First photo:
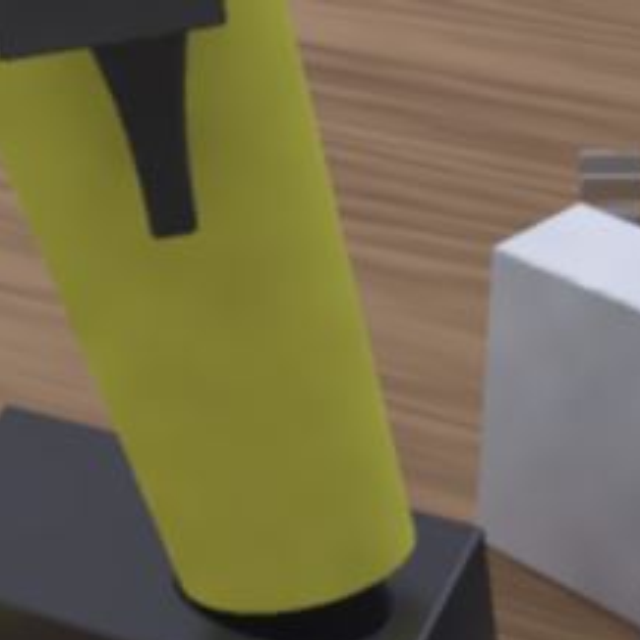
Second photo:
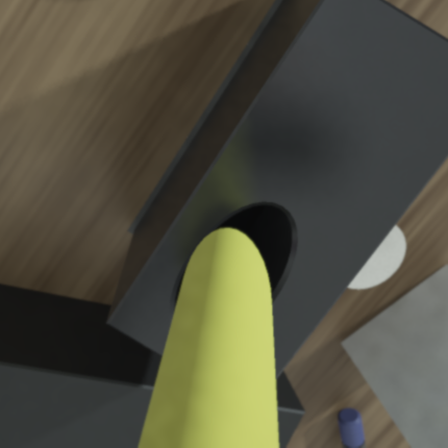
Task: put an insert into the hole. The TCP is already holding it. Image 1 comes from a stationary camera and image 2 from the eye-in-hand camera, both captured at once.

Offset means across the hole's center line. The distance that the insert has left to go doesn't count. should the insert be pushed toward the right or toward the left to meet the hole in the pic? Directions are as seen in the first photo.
toward the left
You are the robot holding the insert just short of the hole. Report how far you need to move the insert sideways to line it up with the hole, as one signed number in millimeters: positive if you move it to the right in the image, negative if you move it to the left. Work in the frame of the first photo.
-4 mm
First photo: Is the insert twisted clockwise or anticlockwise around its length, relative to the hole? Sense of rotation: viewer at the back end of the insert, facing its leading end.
Anticlockwise
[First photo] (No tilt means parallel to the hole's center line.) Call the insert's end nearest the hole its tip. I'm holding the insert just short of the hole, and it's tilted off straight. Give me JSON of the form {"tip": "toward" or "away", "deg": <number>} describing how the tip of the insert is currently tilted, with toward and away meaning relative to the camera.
{"tip": "away", "deg": 3.5}
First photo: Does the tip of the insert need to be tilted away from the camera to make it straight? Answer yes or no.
no
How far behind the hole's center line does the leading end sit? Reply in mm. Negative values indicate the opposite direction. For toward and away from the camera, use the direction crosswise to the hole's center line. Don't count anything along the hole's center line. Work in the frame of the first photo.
-2
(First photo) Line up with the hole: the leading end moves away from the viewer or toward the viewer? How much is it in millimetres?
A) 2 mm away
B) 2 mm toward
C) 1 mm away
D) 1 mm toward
A
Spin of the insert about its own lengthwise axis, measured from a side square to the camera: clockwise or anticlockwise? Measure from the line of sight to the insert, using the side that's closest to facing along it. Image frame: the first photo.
Clockwise
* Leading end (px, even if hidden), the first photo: (297, 561)
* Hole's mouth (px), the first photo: (280, 588)
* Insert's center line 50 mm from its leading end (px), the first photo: (229, 356)
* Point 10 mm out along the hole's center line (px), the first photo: (270, 549)
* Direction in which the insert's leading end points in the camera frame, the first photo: [0.27, 0.46, 0.85]
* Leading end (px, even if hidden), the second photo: (225, 310)
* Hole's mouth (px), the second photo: (231, 277)
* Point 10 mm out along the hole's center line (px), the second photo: (233, 298)
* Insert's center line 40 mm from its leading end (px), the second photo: (213, 425)
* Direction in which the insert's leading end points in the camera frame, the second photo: [0.19, -0.20, 0.96]
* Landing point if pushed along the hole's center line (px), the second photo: (224, 293)
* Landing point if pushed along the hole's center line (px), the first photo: (305, 591)
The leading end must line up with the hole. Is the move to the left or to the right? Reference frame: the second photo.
Right
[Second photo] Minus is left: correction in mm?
2 mm
